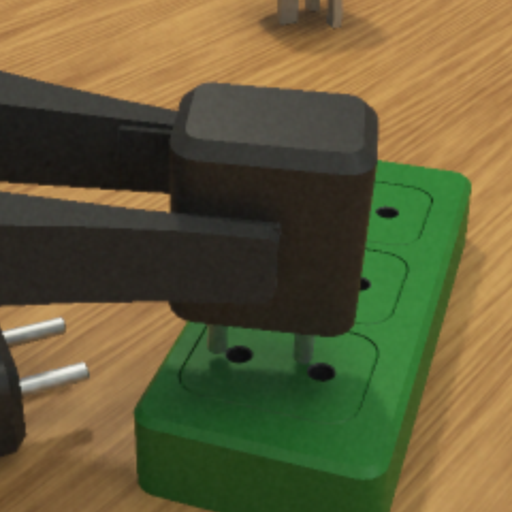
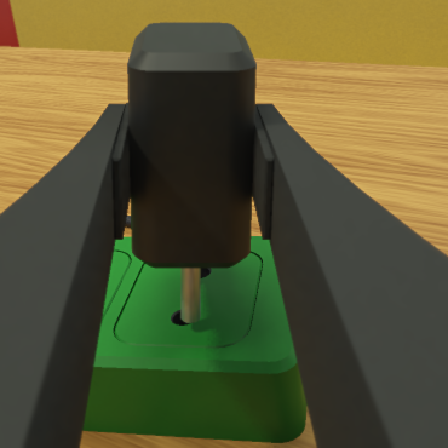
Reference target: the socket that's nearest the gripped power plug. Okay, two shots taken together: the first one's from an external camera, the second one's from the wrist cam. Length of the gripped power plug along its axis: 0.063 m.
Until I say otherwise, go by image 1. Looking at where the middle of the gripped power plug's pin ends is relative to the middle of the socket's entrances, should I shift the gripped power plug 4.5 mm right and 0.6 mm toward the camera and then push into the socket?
No. Tilt the gripped power plug's back end 3° left and 8° away from the camera, pivoting on its bottom. Twist it 12° clockwise, as seen from its back end. Then make that move, and guide it straight in.
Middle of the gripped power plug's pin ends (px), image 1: (259, 353)
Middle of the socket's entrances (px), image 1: (279, 363)
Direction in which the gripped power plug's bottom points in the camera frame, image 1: [-0.02, 0.81, 0.58]
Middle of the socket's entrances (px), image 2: (191, 293)
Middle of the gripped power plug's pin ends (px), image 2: (190, 297)
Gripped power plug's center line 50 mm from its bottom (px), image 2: (190, 96)
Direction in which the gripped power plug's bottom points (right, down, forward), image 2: [0.00, 0.95, 0.30]
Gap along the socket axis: 2.1 mm
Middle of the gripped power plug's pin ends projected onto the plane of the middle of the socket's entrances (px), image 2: (191, 304)
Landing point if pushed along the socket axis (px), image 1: (259, 360)

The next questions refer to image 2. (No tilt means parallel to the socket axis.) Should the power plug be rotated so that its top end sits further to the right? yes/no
no
